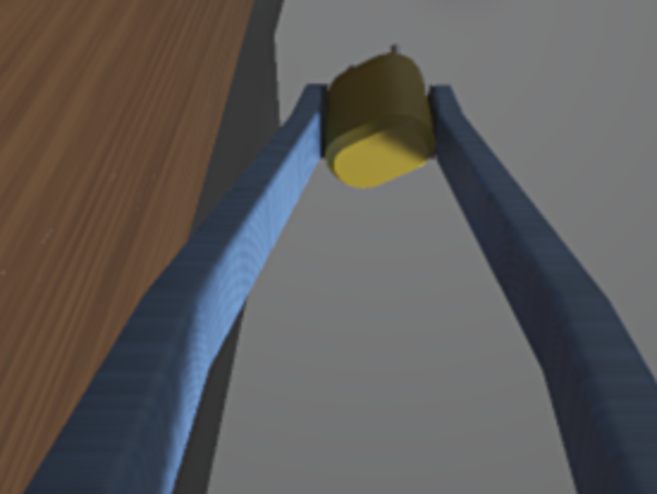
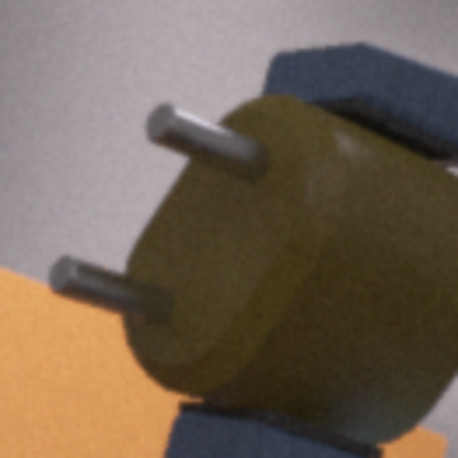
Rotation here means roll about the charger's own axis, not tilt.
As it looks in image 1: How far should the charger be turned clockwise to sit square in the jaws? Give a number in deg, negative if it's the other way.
30
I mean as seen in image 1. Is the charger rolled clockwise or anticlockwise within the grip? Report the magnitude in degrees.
30 deg anticlockwise
